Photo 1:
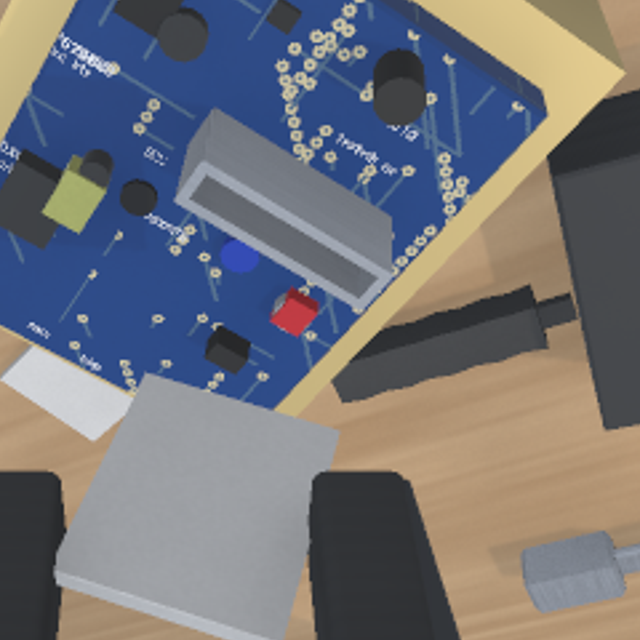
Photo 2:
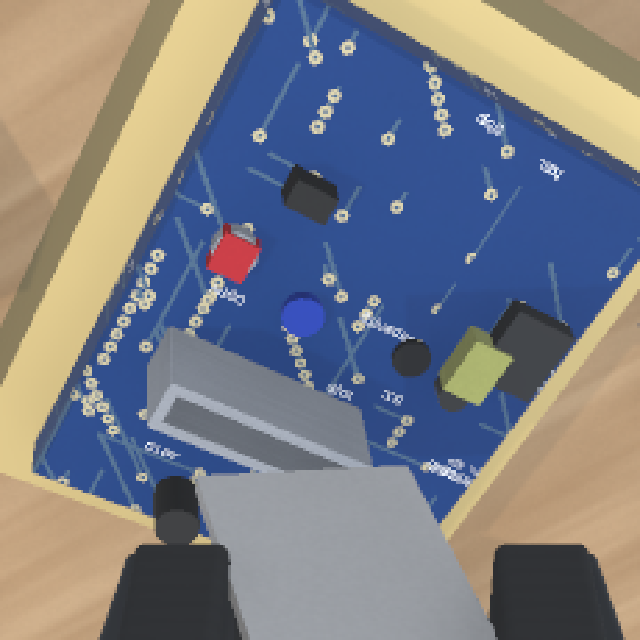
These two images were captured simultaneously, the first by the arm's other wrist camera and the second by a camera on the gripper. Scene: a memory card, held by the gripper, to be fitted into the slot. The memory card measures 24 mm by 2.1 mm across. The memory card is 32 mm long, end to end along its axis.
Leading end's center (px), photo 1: (241, 406)
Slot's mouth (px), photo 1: (285, 238)
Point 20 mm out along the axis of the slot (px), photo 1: (275, 336)
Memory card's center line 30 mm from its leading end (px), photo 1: (168, 597)
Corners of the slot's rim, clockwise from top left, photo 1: (206, 174), (378, 277), (359, 299), (189, 198)
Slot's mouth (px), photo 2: (263, 447)
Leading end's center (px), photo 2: (302, 477)
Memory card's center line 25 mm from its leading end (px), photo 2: (366, 625)
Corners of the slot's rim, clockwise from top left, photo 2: (176, 396), (359, 472), (343, 495), (162, 421)
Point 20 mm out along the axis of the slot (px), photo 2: (274, 546)
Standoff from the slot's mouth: 20.9 mm
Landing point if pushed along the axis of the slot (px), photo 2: (287, 376)
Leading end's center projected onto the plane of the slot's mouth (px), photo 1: (254, 302)
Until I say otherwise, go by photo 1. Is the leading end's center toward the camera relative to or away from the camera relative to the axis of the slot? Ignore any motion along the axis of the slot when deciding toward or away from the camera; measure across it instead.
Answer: Away
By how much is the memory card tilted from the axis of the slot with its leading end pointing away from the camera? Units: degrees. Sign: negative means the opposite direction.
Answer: 0
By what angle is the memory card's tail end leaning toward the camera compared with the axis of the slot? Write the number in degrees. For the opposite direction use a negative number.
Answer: 0
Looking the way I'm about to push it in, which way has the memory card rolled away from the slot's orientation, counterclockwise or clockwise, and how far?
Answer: Counterclockwise, 23°.
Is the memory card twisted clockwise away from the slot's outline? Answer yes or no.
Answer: No
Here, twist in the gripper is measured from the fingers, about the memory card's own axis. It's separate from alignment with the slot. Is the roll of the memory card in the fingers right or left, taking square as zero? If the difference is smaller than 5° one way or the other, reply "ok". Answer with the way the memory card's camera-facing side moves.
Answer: Right
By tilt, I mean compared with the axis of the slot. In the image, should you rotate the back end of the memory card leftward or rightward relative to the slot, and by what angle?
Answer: Rightward, 9°
